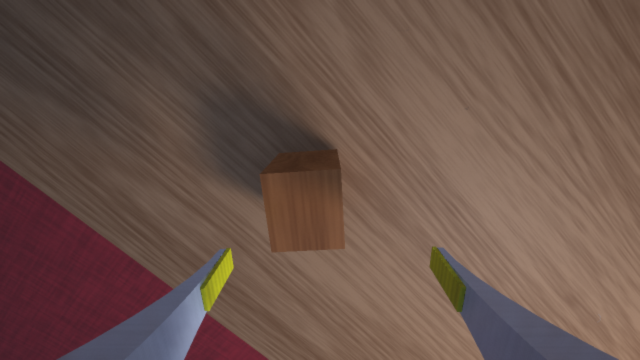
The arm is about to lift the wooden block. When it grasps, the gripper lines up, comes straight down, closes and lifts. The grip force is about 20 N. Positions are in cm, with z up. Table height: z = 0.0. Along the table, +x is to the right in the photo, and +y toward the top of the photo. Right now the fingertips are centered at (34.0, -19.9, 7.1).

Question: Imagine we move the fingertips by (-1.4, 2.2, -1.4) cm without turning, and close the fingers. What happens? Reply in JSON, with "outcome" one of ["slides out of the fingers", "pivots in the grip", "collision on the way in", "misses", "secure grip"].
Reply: {"outcome": "misses"}

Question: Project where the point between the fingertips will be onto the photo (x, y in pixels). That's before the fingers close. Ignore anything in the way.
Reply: (299, 196)

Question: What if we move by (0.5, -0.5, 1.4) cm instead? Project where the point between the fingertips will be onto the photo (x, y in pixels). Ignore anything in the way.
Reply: (341, 289)
